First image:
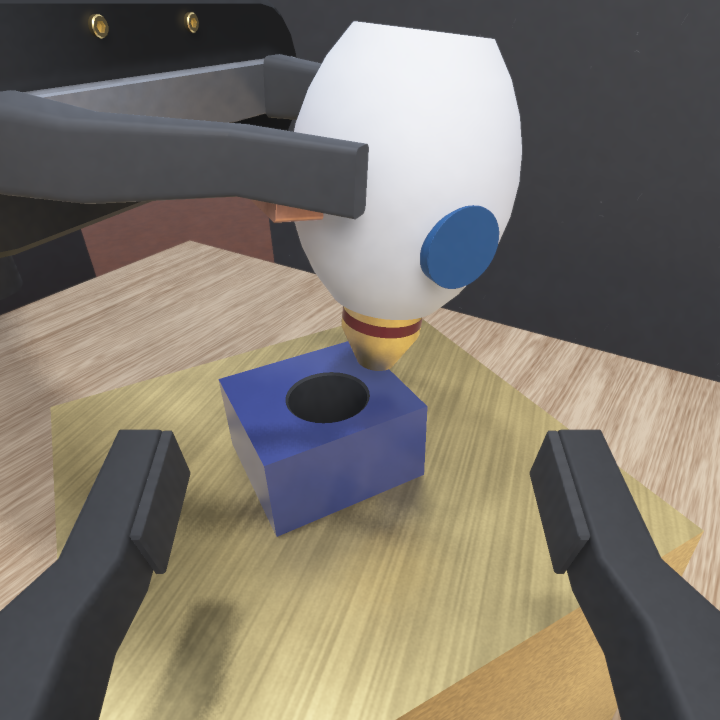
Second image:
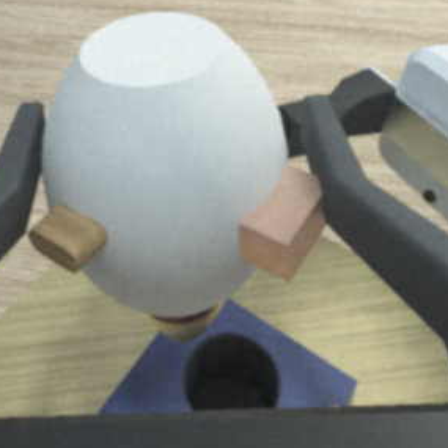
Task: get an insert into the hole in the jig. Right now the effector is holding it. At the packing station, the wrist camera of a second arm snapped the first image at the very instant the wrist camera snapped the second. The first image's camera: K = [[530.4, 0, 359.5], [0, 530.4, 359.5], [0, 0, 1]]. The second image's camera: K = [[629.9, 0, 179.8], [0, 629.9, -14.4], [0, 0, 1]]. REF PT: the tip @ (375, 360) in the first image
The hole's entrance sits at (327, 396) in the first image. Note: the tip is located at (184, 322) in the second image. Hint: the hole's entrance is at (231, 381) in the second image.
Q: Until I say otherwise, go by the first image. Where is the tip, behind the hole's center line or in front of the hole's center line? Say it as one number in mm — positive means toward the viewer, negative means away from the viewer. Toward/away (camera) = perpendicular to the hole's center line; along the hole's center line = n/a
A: -6
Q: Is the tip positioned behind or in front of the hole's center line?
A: behind
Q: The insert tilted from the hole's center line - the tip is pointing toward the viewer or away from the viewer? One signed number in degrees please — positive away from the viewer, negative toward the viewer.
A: 0
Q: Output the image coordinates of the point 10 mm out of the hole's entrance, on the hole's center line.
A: (325, 369)
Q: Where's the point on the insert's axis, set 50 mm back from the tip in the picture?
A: (399, 200)
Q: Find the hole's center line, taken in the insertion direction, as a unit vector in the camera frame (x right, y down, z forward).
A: [0.03, 0.84, 0.55]
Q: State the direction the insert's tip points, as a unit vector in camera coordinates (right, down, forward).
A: [-0.11, 0.84, 0.53]
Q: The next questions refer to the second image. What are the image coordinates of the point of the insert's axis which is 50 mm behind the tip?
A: (168, 181)
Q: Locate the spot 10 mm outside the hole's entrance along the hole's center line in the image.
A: (232, 360)
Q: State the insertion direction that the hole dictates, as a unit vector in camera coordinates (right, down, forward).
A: [0.01, 0.85, 0.52]
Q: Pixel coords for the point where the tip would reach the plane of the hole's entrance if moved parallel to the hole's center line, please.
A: (185, 340)
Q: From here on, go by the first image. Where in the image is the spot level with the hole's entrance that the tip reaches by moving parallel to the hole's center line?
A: (376, 383)
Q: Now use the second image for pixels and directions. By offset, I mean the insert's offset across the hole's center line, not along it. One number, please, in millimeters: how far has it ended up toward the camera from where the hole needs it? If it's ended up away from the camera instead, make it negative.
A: -10 mm
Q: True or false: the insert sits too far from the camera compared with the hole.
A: True
